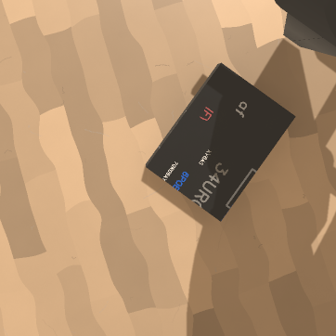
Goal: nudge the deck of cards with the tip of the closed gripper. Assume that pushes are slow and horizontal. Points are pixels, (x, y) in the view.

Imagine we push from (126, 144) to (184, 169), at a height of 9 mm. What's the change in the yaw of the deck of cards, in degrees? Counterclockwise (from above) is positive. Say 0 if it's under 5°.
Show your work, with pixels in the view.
In the view, it goes mostly right.
The center of mass is at (219, 140).
The push's line passes below the center of mass.
Pushing right, below the center of mass, turns it counterclockwise.
Answer: 26
